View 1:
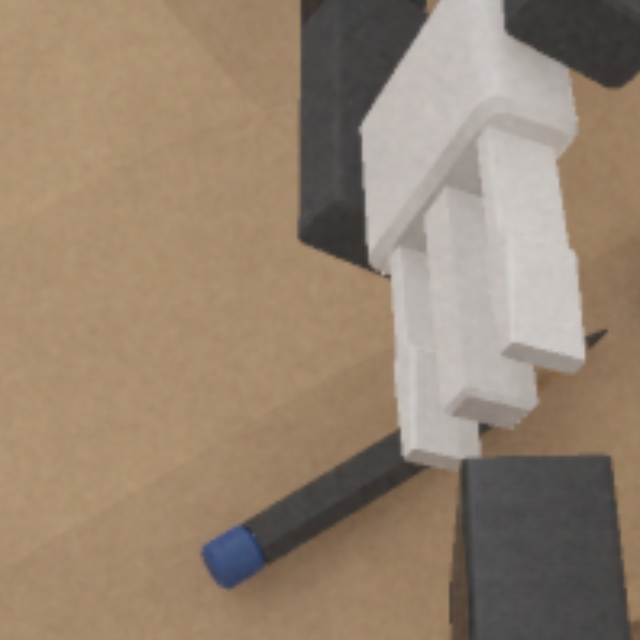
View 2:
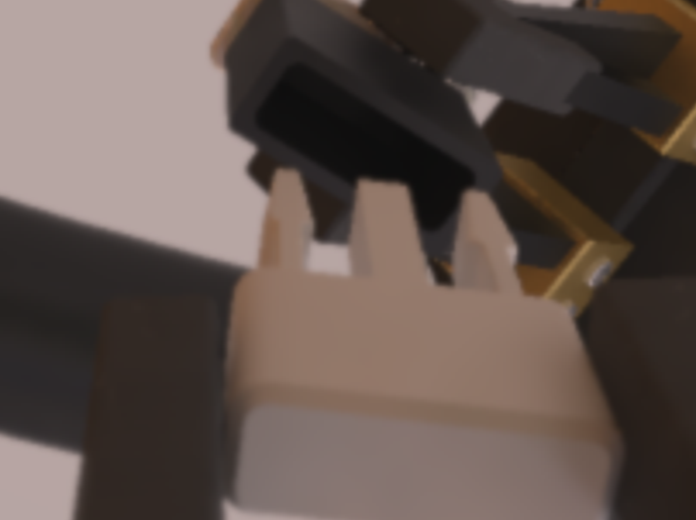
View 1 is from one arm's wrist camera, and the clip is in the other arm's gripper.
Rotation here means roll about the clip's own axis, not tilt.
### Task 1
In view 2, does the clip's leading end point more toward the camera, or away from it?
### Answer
away
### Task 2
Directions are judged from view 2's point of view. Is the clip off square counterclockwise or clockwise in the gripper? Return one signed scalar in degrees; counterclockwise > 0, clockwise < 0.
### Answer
-9
